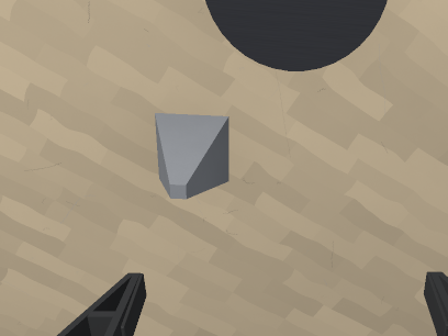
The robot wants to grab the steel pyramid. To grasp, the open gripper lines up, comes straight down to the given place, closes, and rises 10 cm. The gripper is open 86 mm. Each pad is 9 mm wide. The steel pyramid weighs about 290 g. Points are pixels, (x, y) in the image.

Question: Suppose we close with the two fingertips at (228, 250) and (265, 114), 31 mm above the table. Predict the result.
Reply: The fingers miss it, and close on air.
